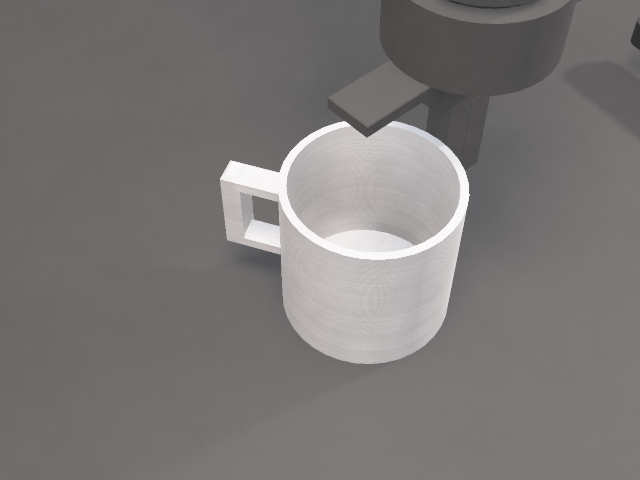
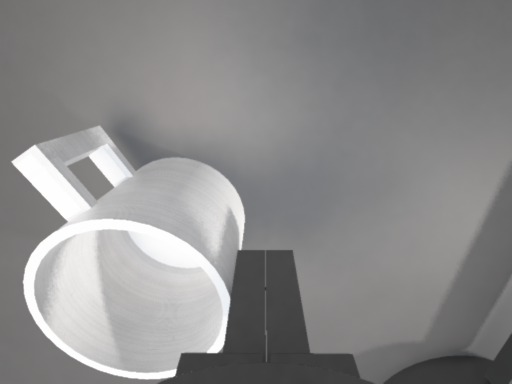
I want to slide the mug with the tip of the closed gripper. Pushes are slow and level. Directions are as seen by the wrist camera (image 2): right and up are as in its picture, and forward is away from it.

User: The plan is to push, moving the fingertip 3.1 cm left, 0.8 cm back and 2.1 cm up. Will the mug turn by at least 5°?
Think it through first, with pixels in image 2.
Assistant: The push goes from (265, 258) to (196, 214).
In image 2, it goes mostly left.
The center of mass is at (159, 237). Projected to the push's height, it's at (149, 253).
The push's line passes above the center of mass.
Pushing left, above the center of mass, turns it counterclockwise.
Answer: Yes.

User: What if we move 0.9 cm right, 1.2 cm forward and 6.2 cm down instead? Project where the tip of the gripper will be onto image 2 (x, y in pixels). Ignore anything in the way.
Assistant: (280, 373)
